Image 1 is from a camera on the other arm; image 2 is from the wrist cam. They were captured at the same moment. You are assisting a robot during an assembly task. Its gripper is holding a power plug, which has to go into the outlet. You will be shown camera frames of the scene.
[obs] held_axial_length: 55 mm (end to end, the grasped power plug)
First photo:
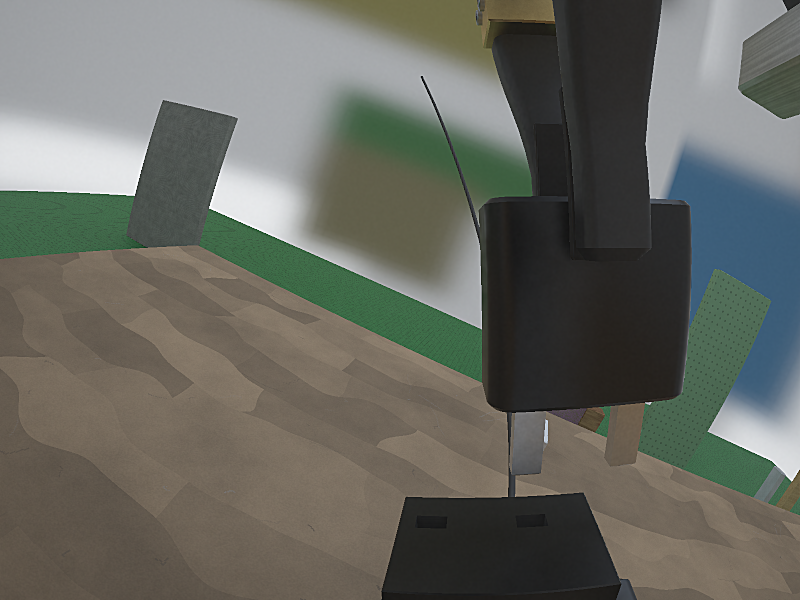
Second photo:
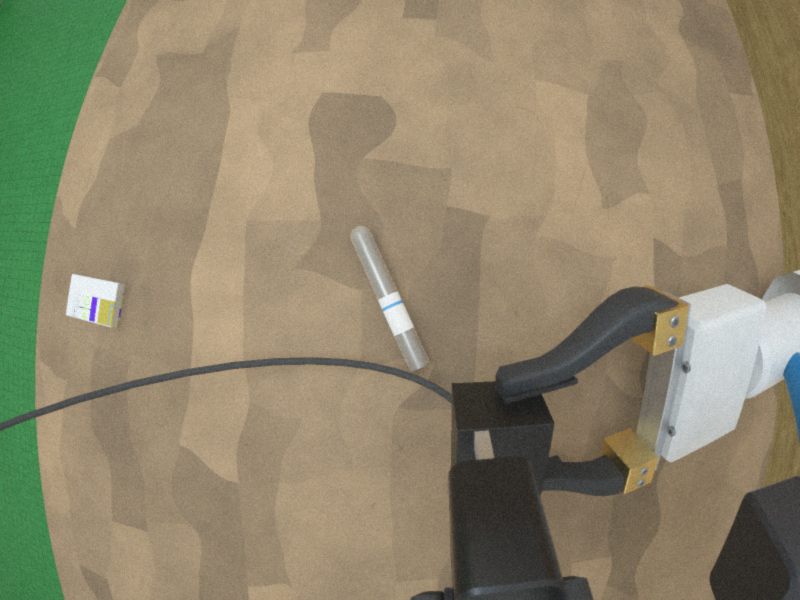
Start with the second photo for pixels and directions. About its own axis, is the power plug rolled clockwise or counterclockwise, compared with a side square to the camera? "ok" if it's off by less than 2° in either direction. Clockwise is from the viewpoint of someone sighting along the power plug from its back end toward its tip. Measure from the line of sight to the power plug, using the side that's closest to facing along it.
clockwise

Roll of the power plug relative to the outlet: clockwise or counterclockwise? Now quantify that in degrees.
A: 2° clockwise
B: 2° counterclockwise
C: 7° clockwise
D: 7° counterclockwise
B

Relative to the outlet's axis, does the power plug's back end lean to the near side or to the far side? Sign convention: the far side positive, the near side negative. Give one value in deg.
0

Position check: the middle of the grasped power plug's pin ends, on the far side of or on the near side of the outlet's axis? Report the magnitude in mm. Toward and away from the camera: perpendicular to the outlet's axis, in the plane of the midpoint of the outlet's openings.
near side, 20.2 mm

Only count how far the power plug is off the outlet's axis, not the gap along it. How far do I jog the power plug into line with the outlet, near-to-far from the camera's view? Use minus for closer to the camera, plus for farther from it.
+20.2 mm
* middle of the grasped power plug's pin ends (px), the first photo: (573, 467)
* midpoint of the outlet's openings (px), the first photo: (481, 522)
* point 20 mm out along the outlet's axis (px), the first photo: (485, 443)
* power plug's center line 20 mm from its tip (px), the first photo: (582, 381)
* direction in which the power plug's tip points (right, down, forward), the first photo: [0.04, 0.99, 0.13]
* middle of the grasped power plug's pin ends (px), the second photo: (480, 465)
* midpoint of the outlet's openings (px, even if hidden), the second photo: (484, 484)
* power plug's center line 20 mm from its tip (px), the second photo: (488, 515)
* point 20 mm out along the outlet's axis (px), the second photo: (491, 527)
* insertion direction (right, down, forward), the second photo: [0.05, -0.34, 0.94]
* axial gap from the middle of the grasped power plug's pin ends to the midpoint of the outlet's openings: 11.3 mm
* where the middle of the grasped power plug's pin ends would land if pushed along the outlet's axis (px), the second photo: (476, 442)
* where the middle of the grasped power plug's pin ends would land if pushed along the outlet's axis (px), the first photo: (567, 508)
